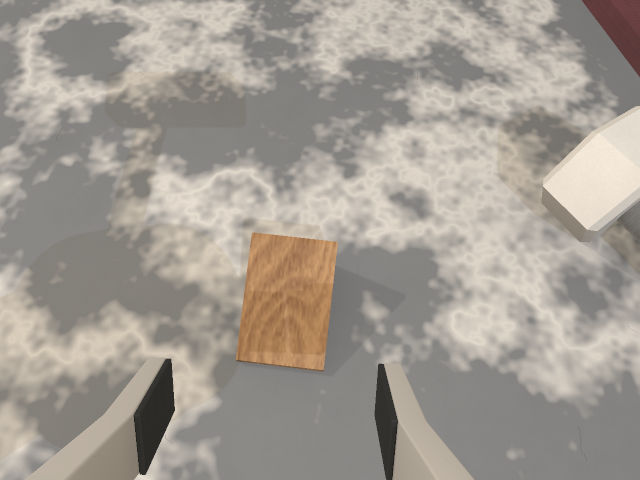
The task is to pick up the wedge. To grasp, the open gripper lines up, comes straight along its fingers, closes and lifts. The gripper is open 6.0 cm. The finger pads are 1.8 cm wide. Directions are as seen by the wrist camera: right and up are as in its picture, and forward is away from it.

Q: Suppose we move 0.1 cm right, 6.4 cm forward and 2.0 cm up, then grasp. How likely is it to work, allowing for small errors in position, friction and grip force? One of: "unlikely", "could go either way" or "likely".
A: could go either way

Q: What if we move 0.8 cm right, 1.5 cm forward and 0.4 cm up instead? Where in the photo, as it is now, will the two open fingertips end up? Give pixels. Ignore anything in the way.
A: [214, 358] and [396, 363]

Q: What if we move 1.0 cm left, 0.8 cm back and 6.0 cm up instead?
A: [129, 178] and [343, 185]

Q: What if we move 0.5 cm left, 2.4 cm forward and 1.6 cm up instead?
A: [181, 315] and [353, 320]

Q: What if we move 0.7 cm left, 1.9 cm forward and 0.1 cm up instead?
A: [171, 364] and [349, 368]
